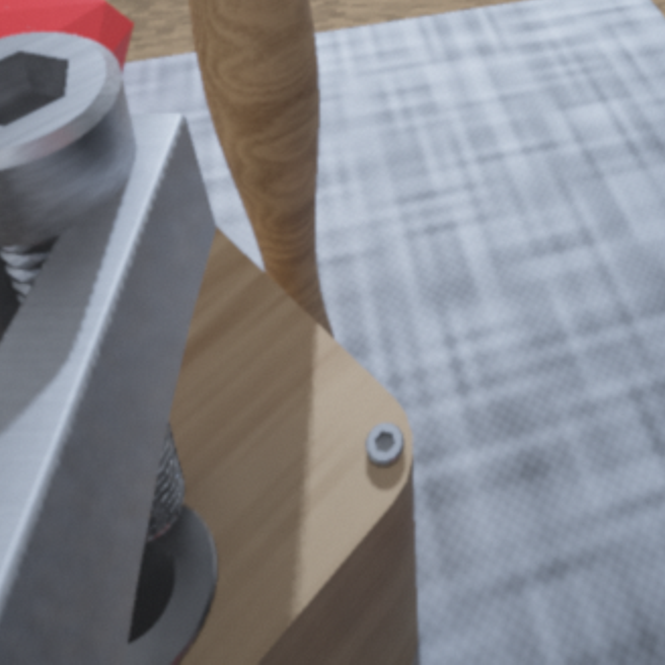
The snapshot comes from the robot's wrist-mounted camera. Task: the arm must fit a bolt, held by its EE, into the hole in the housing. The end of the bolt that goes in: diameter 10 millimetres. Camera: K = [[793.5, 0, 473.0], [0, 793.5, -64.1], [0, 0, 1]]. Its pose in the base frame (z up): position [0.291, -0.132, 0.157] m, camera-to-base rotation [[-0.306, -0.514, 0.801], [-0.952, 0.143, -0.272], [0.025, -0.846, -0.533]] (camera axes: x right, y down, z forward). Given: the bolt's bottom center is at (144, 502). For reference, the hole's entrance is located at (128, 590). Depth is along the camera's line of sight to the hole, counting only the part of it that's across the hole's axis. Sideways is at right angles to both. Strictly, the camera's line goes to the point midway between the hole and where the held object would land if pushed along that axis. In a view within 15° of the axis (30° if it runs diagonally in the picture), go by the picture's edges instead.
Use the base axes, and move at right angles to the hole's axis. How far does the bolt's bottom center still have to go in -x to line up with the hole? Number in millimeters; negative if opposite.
+8
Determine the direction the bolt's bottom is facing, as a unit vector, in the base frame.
[0.01, 0.04, -1.00]
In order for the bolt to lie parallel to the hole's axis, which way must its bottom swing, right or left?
Right
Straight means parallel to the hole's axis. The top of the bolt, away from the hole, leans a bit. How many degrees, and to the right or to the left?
2° to the right
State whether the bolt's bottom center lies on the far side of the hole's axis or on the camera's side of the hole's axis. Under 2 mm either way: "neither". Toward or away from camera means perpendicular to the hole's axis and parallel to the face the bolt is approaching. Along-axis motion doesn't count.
Far side
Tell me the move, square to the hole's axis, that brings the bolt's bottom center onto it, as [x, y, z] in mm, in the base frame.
[-7.9, 2.0, 0.0]
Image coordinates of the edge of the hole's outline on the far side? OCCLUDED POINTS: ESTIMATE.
(111, 550)
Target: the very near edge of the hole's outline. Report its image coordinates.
(147, 632)
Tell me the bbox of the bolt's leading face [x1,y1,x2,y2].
[103, 460, 185, 547]
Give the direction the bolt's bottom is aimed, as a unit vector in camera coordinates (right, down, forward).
[-0.07, 0.85, 0.53]
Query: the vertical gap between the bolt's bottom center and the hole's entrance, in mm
2 mm
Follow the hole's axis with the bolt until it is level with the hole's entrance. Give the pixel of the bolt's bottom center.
(148, 510)
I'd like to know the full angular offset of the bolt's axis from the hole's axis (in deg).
2°
